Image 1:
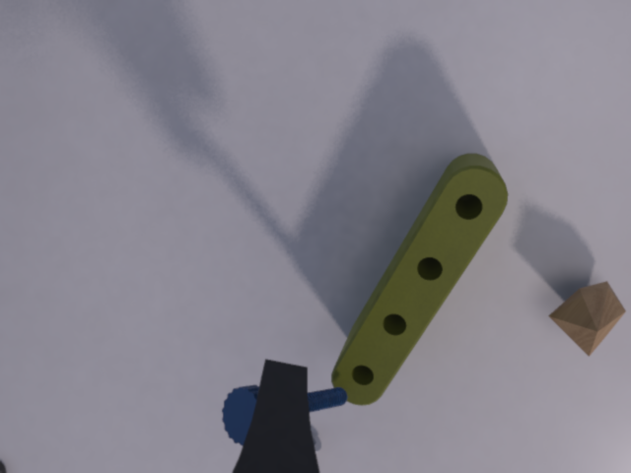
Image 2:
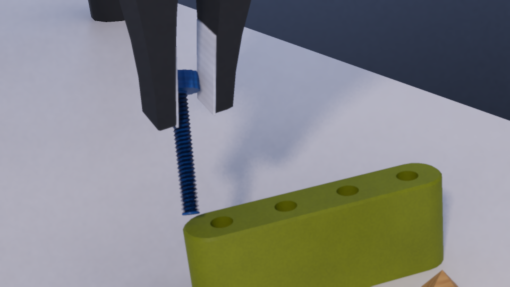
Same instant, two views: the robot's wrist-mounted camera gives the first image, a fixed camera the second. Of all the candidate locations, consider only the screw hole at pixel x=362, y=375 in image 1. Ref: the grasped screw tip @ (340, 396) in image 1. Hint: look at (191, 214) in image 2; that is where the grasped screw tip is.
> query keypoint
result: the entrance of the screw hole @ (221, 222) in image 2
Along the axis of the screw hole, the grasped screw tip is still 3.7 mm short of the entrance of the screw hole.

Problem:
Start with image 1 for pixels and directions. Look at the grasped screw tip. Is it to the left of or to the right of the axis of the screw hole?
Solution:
Left
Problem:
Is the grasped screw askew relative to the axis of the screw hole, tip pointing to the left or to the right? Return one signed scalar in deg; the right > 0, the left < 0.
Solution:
+28
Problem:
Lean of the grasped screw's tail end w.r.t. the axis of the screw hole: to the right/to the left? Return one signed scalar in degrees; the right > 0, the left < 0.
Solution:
-28
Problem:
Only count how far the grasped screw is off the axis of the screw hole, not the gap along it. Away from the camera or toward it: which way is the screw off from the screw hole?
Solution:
away
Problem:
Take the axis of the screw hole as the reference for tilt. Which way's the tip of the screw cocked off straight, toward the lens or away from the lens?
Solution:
Away
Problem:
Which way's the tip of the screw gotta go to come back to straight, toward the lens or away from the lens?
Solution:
Toward
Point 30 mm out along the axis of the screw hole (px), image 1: (343, 432)
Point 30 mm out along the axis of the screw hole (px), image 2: (209, 136)
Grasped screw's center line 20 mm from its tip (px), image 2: (184, 152)
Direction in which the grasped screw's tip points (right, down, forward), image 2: [0.11, 0.98, -0.13]
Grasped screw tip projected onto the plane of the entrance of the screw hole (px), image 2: (192, 224)
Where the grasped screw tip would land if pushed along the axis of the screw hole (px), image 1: (342, 390)
